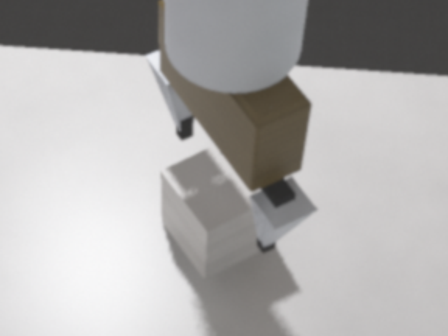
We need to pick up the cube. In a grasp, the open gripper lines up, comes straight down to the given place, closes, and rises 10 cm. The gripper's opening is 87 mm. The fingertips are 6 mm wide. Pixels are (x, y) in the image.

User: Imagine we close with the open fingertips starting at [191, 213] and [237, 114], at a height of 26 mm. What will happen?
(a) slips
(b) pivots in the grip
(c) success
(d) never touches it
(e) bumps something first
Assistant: e
